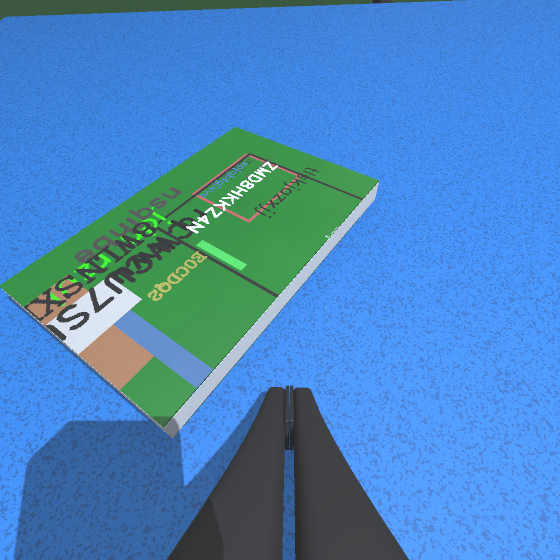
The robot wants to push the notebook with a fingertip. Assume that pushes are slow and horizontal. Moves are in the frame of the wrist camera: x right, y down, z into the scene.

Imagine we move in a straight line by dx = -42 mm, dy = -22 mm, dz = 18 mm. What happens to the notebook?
It slides, and turns clockwise by about 15° (seen from above).

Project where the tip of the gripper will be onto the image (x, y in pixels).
(184, 329)
